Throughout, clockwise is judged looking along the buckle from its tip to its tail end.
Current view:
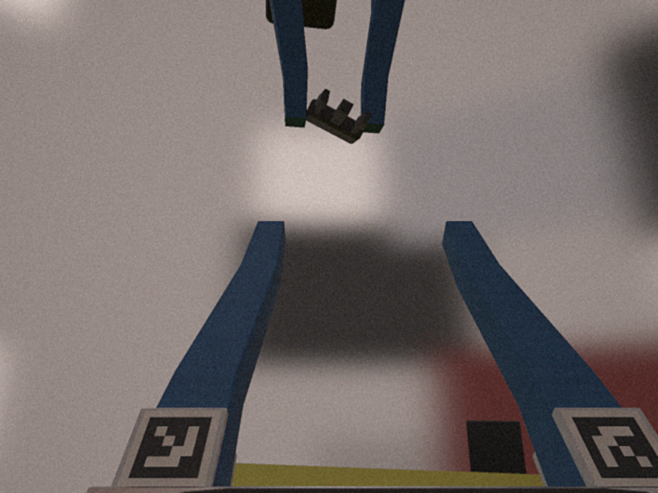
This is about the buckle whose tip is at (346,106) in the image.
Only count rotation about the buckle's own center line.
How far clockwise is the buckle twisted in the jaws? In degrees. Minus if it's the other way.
+23
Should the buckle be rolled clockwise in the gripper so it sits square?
no
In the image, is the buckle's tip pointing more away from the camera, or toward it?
toward
